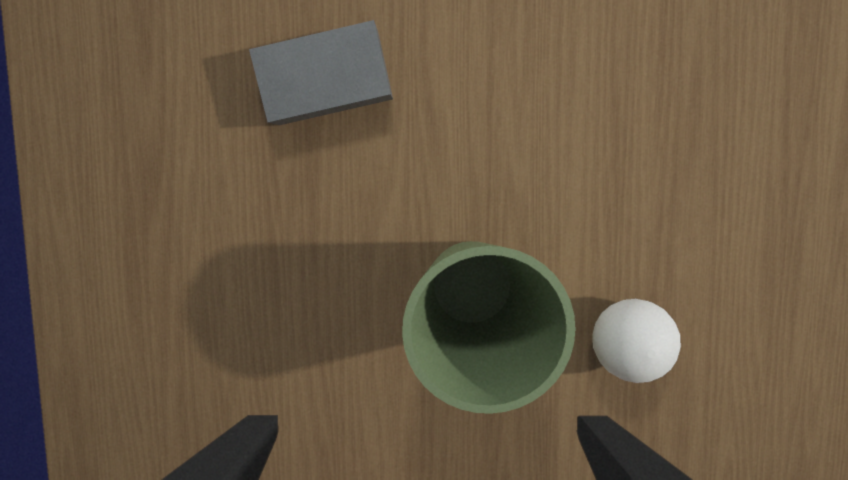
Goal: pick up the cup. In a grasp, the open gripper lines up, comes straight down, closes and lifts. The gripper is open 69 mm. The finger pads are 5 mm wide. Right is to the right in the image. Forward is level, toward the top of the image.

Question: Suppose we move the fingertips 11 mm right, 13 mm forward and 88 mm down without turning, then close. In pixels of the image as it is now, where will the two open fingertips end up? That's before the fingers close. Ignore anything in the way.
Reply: (367, 286) and (547, 286)

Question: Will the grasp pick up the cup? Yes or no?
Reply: No

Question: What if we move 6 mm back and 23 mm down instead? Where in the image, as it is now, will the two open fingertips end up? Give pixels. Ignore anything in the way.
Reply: (300, 405) and (554, 405)

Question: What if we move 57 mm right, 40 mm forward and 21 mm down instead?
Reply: (513, 239) and (781, 239)

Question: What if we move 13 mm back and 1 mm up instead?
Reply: (279, 477) and (576, 478)

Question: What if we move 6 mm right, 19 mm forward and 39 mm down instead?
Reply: (330, 302) and (563, 302)

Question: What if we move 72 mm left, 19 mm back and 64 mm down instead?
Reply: (124, 389) and (320, 390)
